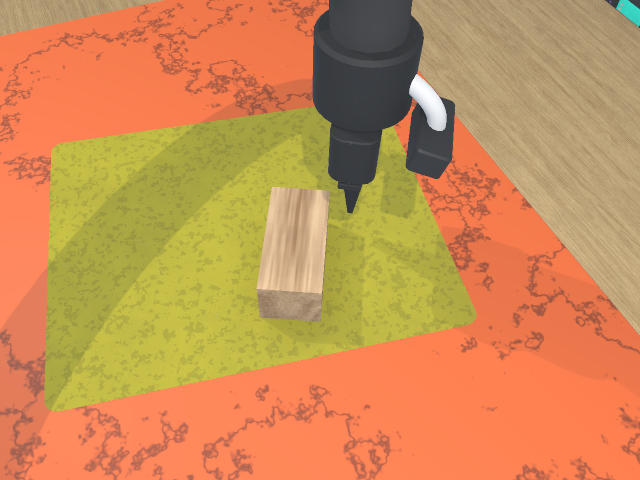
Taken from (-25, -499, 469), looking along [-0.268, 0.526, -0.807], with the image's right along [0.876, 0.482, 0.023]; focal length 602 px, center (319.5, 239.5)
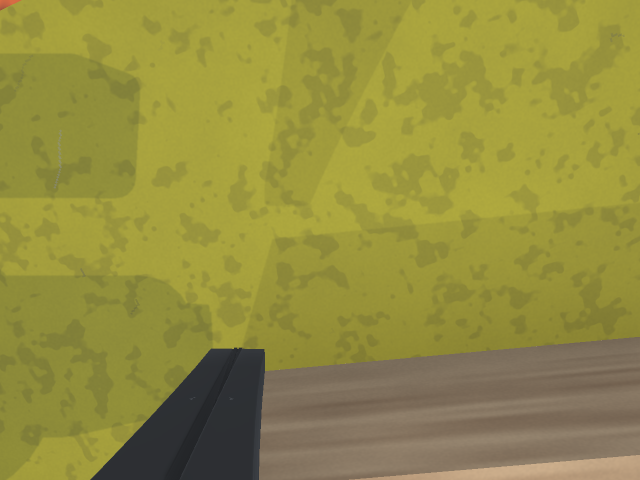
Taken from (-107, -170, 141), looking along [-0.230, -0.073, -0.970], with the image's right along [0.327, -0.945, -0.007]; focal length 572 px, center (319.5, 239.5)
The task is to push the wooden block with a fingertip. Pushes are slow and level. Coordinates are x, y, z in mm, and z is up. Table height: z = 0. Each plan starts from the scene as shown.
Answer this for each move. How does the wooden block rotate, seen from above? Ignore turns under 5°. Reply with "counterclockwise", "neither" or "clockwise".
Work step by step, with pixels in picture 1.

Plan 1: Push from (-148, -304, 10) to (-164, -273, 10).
Center of mass: (295, 252)
Path: (290, 341) to (292, 304)
The line of the push goes through the center of mass.
That leaves almost no lever to turn it.
Answer: neither

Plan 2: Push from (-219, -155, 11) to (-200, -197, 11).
Center of mass: (295, 252)
Path: (305, 190) to (300, 227)
The line of the push goes through the center of mass.
That leaves almost no lever to turn it.
Answer: neither

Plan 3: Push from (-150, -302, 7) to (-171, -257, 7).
Center of mass: (295, 252)
Path: (289, 339) to (294, 289)
Looking along the push, its line passes 2 mm right of the center of mass.
That leaves almost no lever to turn it.
Answer: neither
